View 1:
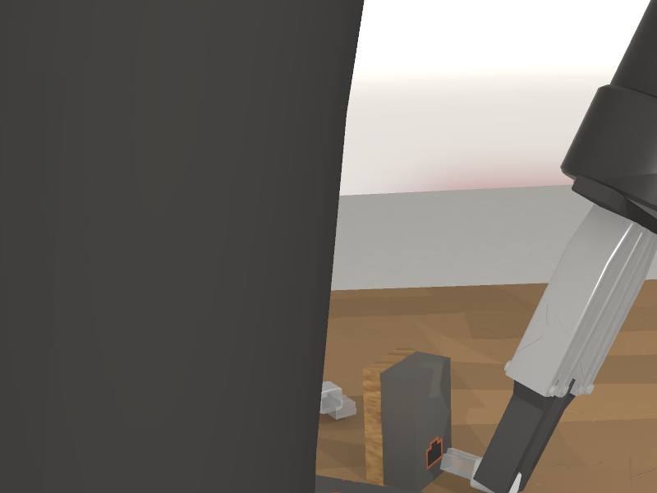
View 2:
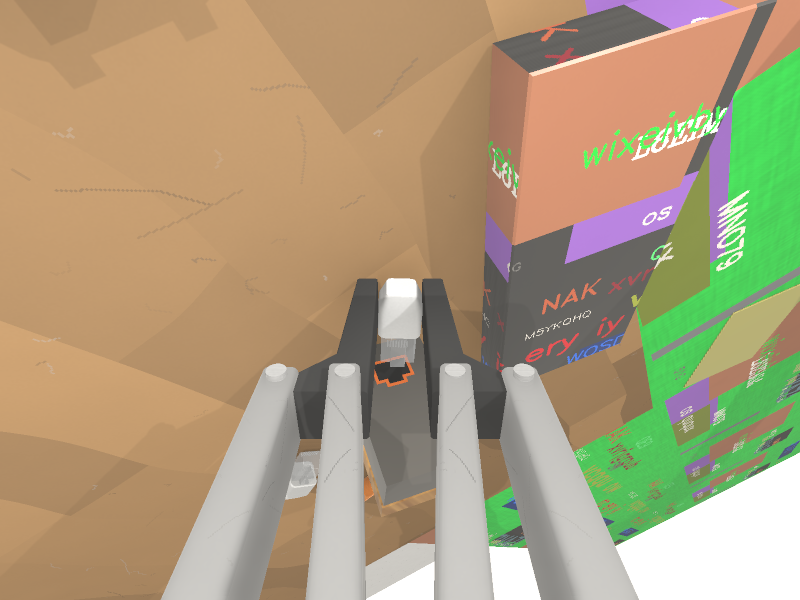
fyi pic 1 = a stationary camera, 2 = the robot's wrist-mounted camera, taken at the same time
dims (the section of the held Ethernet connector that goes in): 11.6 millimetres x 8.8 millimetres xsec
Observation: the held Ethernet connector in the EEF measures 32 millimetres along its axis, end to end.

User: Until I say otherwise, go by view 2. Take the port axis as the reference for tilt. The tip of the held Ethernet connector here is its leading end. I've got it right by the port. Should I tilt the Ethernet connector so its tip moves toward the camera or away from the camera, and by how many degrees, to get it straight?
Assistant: Tip away from the camera, 4°
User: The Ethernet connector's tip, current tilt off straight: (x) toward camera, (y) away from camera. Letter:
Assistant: x
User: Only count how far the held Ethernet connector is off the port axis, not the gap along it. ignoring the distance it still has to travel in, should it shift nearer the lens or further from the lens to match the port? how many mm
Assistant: nearer the lens, 1.3 mm
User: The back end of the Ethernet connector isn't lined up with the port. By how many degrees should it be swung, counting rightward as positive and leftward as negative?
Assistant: +2°
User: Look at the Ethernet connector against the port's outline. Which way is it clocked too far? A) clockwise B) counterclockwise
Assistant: A
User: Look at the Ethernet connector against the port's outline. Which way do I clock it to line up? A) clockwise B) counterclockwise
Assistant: B
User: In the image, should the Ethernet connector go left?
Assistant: Yes
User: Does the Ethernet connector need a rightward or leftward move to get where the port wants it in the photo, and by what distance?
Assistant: Leftward, 1.4 mm
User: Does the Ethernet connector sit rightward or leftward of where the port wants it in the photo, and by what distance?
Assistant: Rightward, 1.4 mm
